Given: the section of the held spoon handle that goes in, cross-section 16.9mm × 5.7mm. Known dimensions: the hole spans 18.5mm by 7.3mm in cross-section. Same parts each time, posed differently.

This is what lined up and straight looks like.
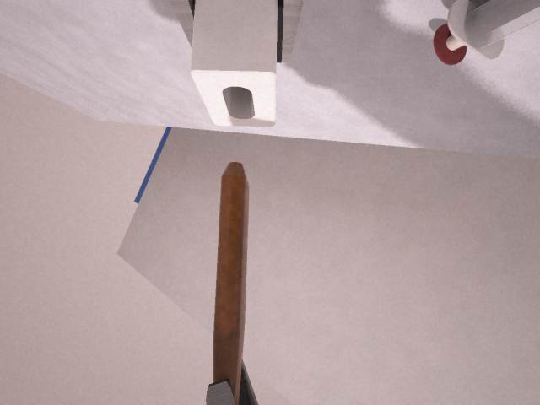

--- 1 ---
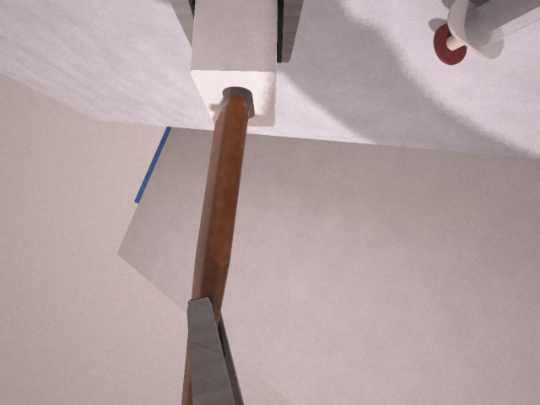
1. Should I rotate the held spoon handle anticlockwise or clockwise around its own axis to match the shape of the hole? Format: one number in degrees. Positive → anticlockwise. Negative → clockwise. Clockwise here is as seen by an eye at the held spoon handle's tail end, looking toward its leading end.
23
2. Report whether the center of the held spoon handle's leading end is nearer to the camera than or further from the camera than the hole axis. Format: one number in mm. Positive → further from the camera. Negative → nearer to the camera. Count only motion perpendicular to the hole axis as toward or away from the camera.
-2.0
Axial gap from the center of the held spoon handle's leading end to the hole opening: 0.7 mm

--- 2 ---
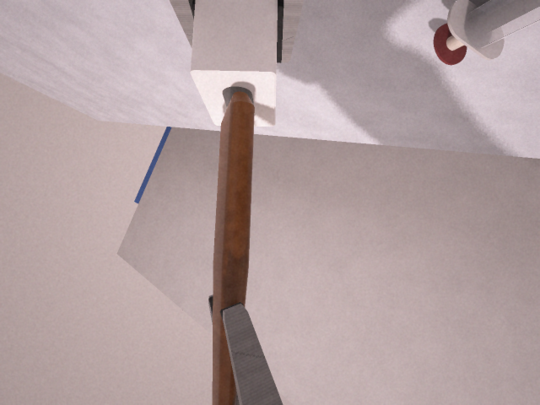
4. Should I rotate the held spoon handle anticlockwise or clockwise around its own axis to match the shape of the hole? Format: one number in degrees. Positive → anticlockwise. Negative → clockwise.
19
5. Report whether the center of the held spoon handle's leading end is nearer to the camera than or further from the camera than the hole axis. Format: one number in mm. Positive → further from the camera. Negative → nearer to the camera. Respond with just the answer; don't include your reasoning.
-4.8
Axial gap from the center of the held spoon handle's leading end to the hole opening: 1.5 mm

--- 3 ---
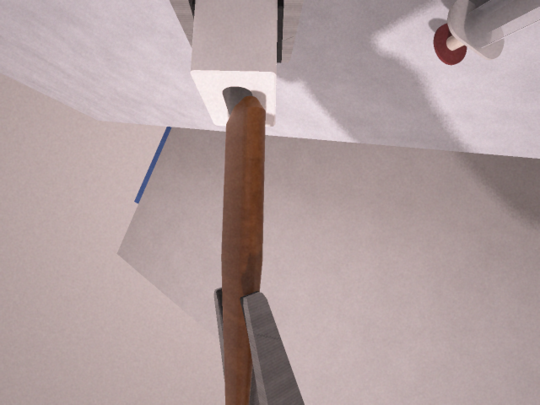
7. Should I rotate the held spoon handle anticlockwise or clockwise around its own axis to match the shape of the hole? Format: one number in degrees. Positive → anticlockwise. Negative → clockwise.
28
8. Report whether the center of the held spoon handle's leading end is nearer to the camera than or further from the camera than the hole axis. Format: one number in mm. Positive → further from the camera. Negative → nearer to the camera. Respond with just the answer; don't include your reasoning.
-1.5
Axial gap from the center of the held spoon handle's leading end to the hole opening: 0.4 mm

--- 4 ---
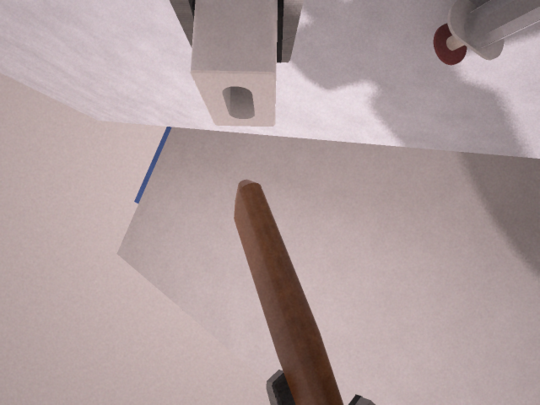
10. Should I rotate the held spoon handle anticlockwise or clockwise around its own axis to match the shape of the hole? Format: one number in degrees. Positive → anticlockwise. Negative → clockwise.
17
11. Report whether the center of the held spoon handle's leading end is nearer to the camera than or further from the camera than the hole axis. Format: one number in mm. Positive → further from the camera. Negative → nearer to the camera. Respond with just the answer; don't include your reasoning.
4.9
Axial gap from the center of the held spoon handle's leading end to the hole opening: 22.2 mm

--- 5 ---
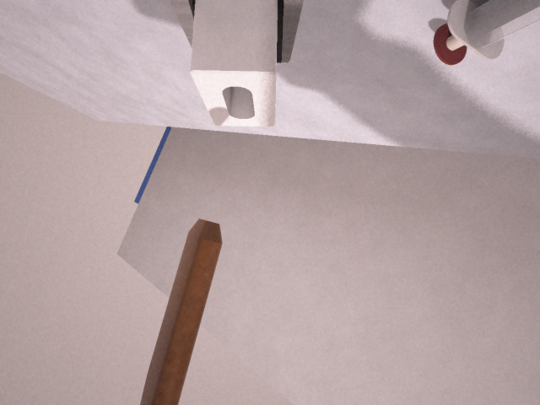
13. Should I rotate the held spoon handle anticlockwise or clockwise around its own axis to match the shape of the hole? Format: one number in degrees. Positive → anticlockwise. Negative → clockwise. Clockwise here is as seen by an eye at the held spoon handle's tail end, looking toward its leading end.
27
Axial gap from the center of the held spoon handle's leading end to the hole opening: 30.6 mm

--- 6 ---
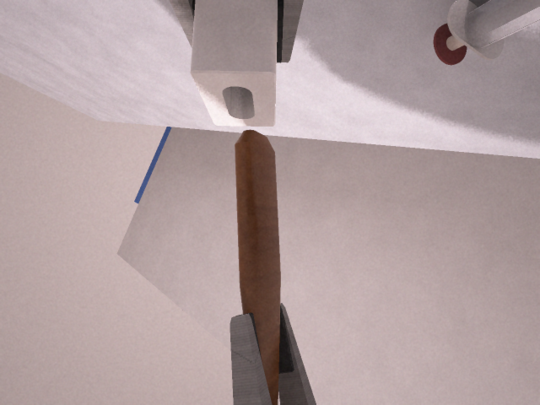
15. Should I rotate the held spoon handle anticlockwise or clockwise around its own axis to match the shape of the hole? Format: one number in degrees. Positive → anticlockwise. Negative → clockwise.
-25
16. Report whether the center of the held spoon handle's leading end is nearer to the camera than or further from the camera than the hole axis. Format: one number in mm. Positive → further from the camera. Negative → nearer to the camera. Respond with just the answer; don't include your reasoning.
4.7
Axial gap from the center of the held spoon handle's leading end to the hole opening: 6.2 mm

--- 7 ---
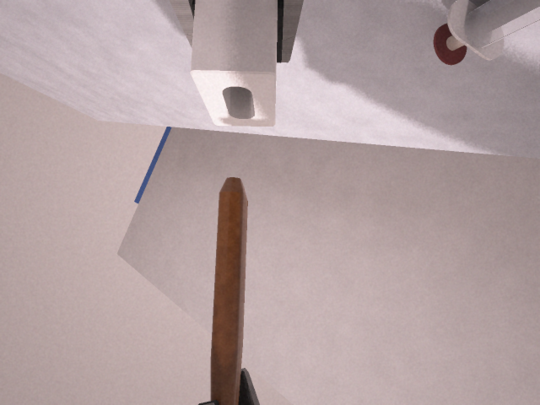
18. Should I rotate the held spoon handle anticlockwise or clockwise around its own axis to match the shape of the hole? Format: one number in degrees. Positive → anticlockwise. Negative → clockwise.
0
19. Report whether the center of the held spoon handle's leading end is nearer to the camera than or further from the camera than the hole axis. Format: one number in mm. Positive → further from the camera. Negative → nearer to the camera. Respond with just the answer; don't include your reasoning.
-0.5
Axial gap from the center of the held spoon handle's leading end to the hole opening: 20.8 mm
